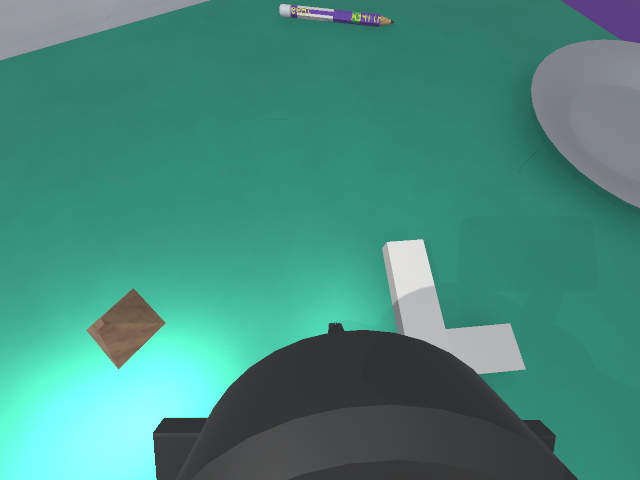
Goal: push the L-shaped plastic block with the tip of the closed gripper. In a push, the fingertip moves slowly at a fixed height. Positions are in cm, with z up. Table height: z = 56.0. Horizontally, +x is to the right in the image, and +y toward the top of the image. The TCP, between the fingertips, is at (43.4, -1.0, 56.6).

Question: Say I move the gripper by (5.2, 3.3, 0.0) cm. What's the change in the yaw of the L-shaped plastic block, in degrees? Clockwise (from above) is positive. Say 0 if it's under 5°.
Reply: 26

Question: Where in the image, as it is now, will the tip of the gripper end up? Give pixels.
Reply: (416, 271)
